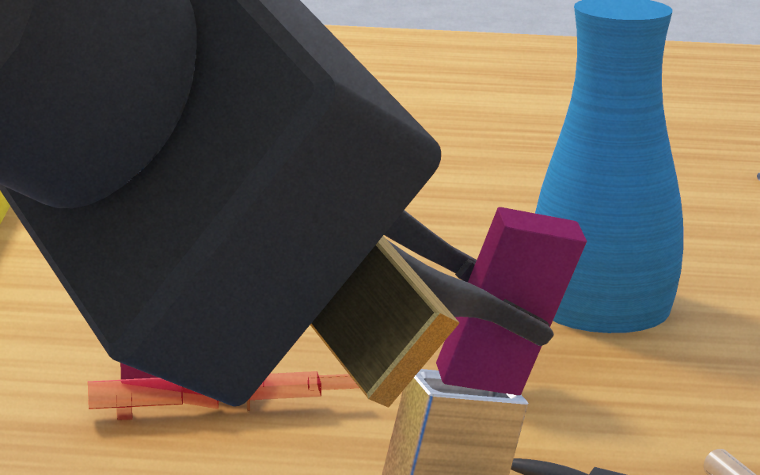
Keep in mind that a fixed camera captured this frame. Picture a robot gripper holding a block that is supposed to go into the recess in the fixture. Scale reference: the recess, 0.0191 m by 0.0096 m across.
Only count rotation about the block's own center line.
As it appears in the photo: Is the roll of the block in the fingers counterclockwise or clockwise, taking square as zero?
clockwise
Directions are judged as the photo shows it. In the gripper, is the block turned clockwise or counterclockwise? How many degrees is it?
clockwise, 20.7°
